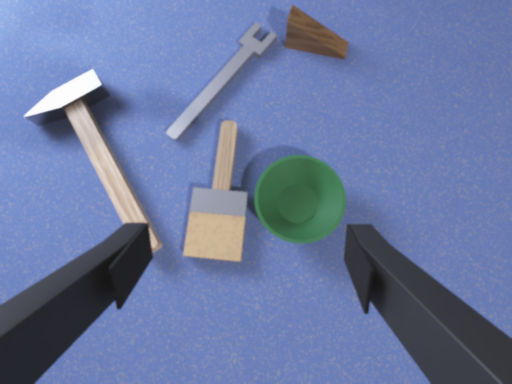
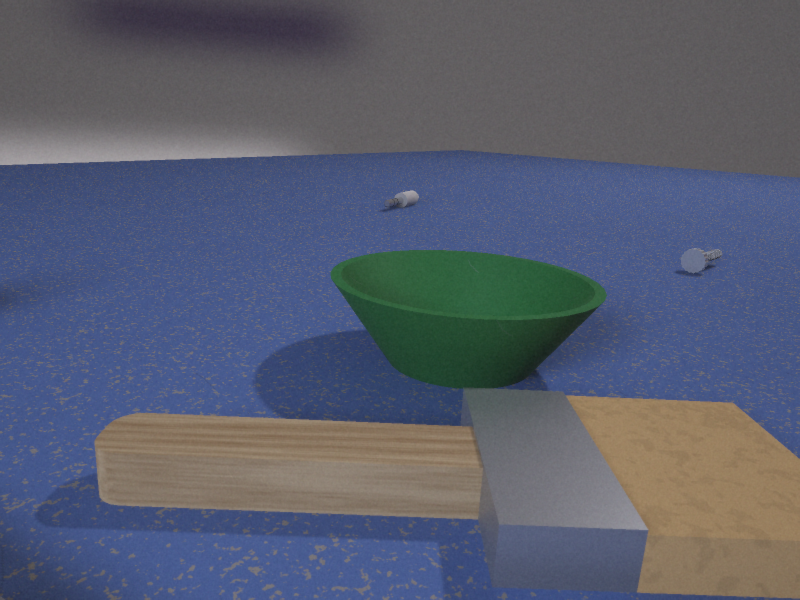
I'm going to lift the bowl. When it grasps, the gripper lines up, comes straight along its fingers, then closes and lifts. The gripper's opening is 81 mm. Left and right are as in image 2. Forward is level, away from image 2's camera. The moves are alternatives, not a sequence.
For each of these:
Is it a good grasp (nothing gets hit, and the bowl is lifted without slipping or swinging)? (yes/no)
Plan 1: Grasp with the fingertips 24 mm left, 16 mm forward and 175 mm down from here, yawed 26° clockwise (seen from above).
no
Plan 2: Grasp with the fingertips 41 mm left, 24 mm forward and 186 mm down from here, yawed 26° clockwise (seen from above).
no
